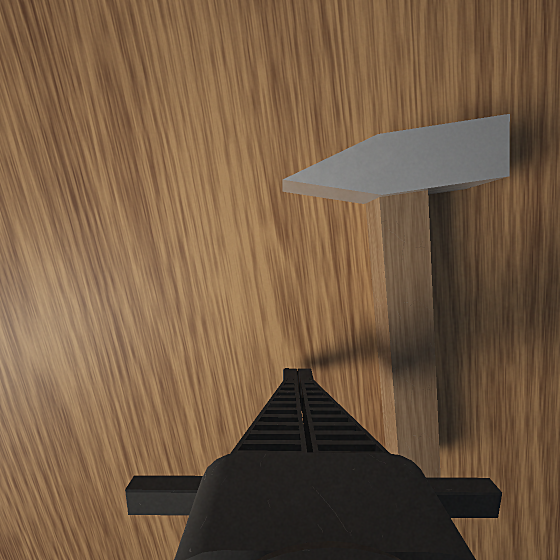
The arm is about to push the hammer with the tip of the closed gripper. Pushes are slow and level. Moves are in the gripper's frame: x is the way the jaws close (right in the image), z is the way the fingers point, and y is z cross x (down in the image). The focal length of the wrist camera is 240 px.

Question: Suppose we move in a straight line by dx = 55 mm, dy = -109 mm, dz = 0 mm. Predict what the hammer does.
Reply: It slides, and turns counterclockwise by about 20° (seen from above).

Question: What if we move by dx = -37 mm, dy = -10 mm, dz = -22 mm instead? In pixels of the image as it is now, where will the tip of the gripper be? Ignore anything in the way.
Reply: [236, 379]
